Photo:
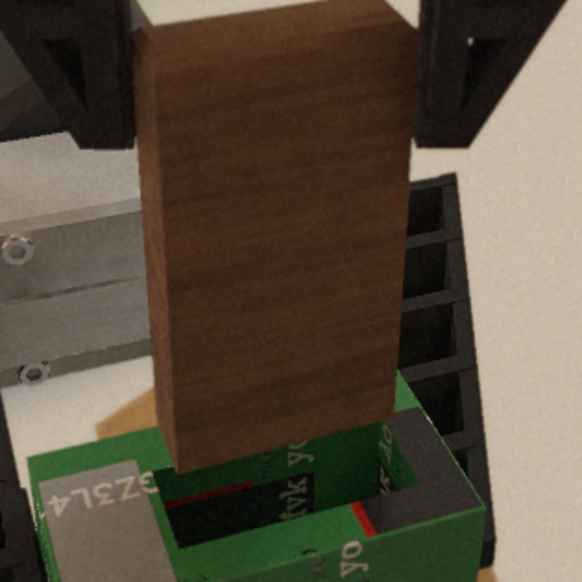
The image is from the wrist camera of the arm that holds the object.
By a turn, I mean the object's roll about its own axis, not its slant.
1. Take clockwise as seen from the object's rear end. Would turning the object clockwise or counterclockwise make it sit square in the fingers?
clockwise
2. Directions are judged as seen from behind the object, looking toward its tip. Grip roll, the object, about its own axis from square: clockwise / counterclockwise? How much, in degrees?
20 deg counterclockwise
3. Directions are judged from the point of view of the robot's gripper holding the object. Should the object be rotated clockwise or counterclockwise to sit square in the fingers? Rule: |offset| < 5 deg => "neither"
clockwise
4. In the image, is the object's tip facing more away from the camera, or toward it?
away
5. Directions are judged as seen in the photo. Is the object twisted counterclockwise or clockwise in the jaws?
counterclockwise
